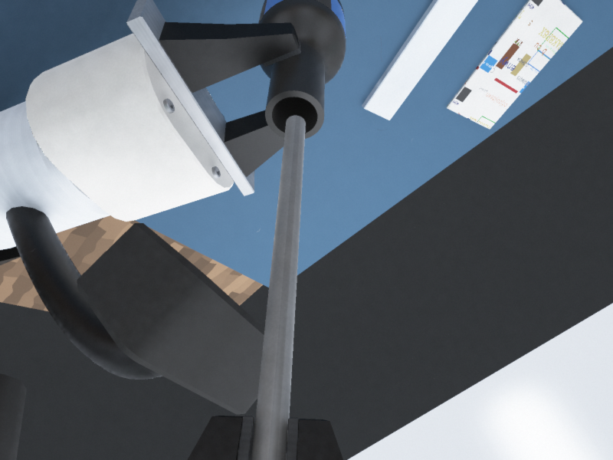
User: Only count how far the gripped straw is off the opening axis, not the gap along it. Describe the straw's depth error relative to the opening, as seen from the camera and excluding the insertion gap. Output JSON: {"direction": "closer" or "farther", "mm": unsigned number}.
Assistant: {"direction": "closer", "mm": 3.2}
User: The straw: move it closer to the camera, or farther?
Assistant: Farther
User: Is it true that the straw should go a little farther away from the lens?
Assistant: Yes
